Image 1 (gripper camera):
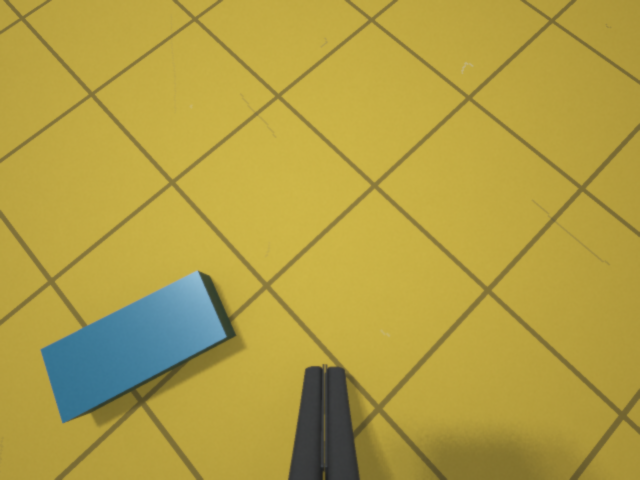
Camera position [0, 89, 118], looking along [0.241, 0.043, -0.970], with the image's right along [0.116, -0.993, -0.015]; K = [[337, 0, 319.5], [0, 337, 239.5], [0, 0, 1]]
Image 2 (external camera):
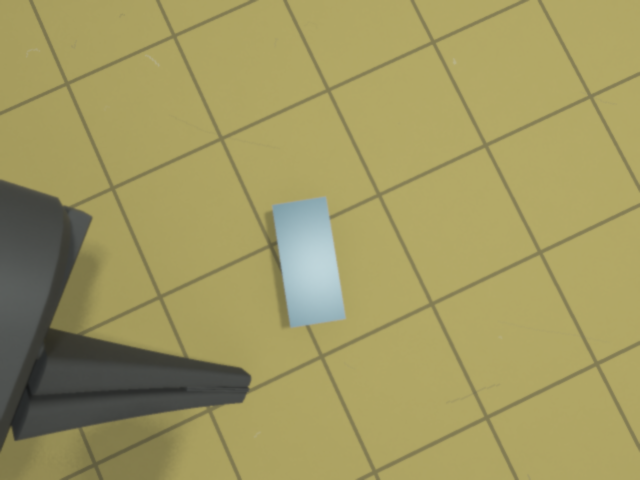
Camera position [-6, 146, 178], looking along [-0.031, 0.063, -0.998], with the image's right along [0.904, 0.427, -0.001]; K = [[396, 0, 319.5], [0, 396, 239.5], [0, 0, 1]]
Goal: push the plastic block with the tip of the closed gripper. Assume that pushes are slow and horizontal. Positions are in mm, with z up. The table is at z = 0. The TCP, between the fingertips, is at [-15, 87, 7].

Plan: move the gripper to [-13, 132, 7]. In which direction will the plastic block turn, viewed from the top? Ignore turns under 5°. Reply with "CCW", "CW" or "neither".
CCW

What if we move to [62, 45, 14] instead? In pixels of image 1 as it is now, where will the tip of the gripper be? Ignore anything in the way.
[472, 154]

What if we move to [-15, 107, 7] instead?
[261, 366]
